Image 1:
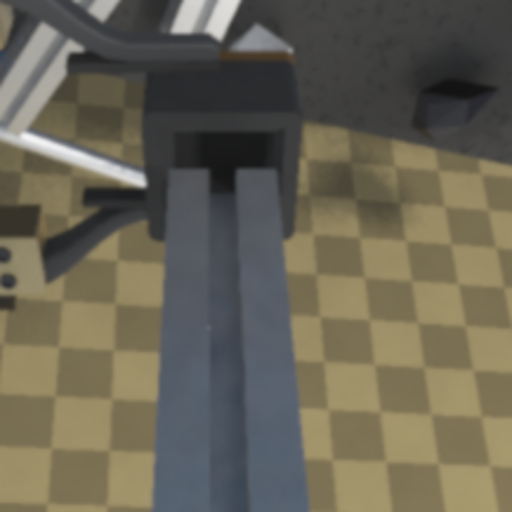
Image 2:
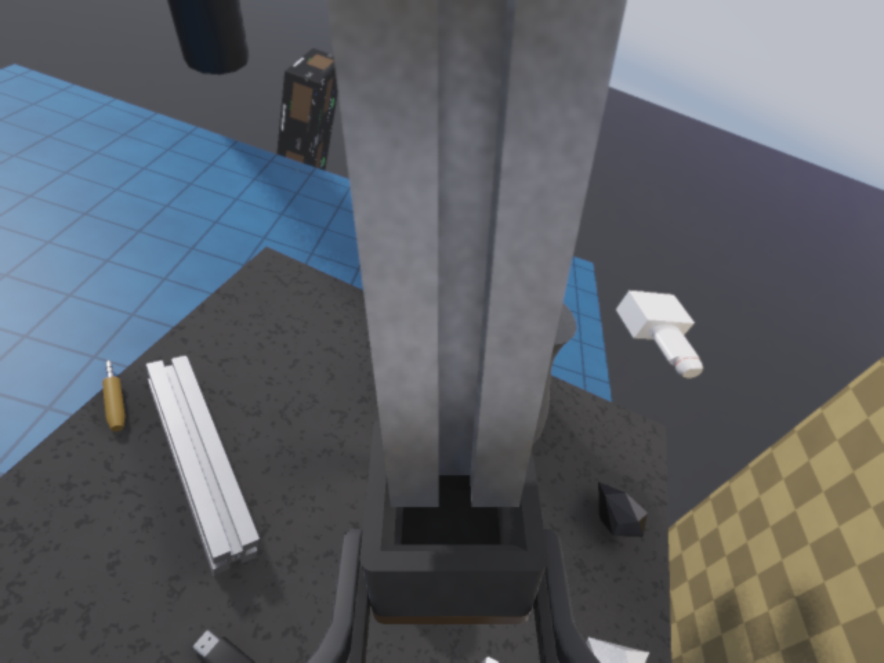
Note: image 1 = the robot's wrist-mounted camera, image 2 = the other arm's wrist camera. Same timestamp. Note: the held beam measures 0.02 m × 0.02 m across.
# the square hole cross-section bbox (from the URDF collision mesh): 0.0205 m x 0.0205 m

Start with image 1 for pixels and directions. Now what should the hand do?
It's lined up and straight, so guide it straight in.
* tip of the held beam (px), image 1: [222, 212]
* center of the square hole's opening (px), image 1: [221, 180]
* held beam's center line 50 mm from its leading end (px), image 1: [226, 404]
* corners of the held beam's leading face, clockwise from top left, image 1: [169, 169], [276, 169], [271, 252], [172, 253]
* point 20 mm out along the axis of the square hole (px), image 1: [222, 241]
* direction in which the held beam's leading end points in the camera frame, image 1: [-0.01, -0.70, 0.72]
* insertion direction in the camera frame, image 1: [-0.01, -0.70, 0.72]
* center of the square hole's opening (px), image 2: [452, 485]
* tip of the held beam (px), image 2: [453, 451]
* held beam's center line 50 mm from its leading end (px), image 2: [463, 180]
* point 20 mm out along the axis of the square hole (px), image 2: [454, 419]
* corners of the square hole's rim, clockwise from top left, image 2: [399, 438], [503, 438], [514, 539], [393, 539]
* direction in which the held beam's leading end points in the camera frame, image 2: [0.00, 0.71, 0.70]
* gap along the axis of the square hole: 0.0108 m
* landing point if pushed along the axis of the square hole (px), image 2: [452, 485]
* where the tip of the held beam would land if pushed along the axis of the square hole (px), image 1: [221, 180]
